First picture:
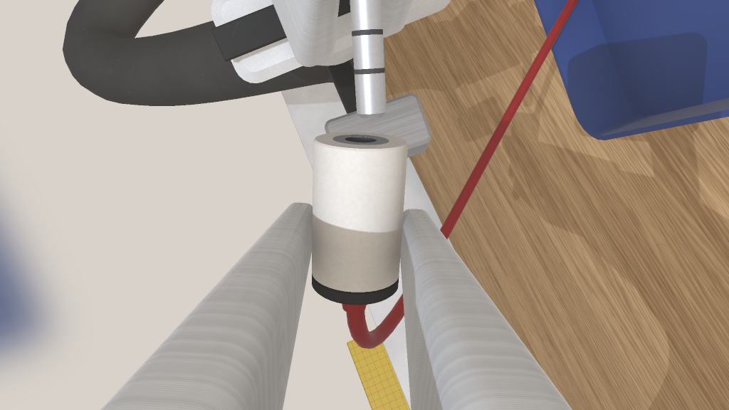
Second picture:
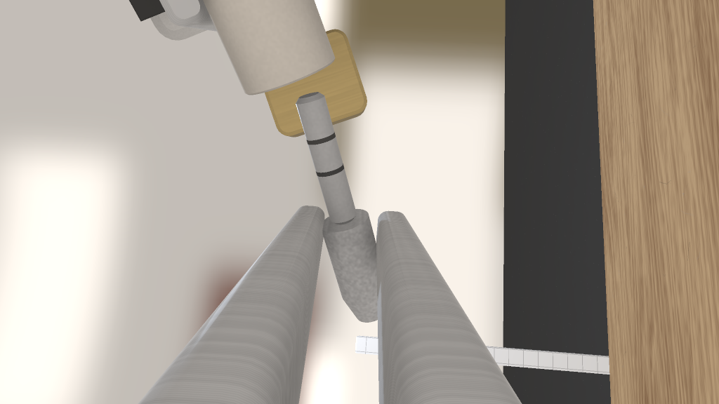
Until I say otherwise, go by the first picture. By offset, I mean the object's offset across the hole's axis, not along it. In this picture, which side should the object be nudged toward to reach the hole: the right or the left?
It should be nudged toward the left.

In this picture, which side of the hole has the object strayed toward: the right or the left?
It has strayed toward the right.

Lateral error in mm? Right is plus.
2 mm

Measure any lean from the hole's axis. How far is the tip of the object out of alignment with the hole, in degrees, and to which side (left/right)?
6 degrees, right

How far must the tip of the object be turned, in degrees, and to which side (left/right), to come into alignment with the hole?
6 degrees, left
